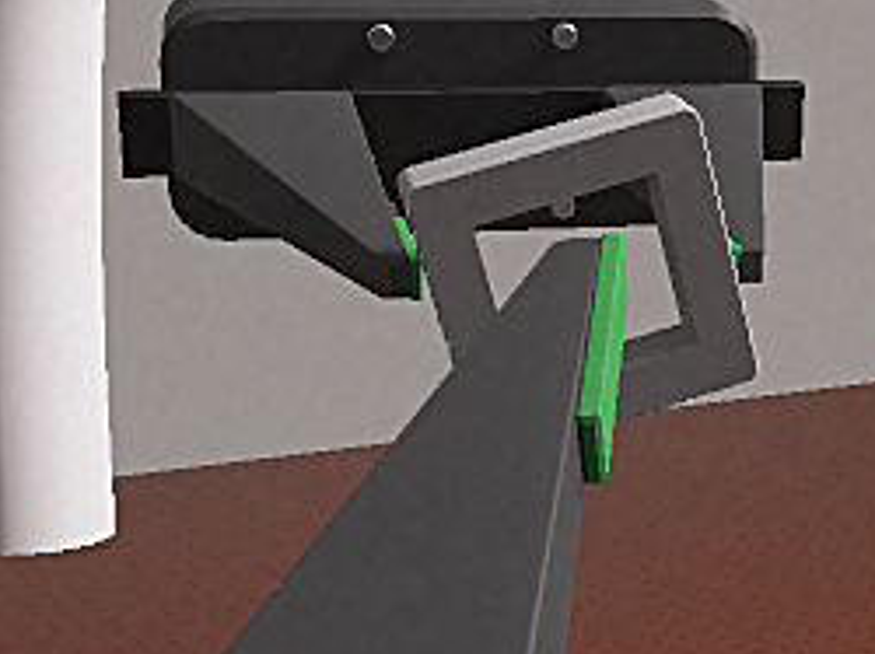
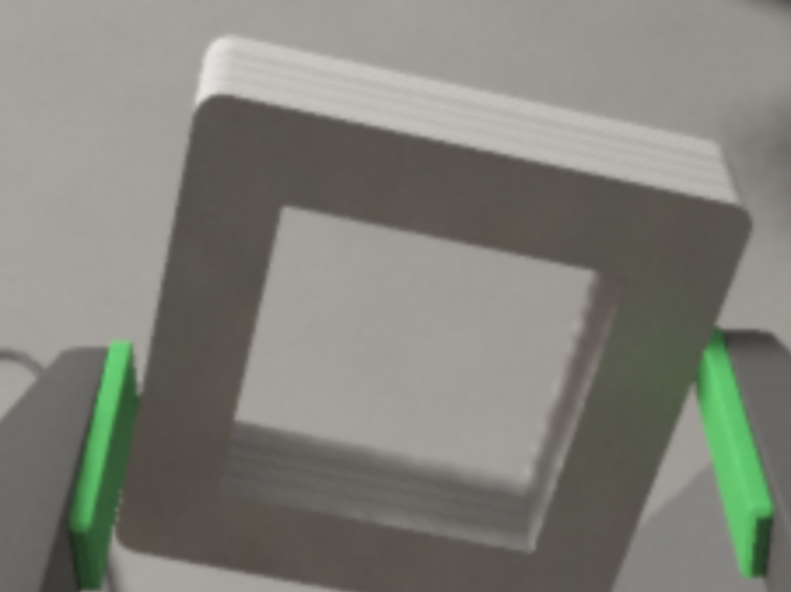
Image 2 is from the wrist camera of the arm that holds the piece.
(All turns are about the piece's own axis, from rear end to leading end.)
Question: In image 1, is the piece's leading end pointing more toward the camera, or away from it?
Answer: toward

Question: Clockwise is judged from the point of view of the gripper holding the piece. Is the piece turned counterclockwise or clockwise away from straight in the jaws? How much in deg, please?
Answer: clockwise, 15.0 degrees
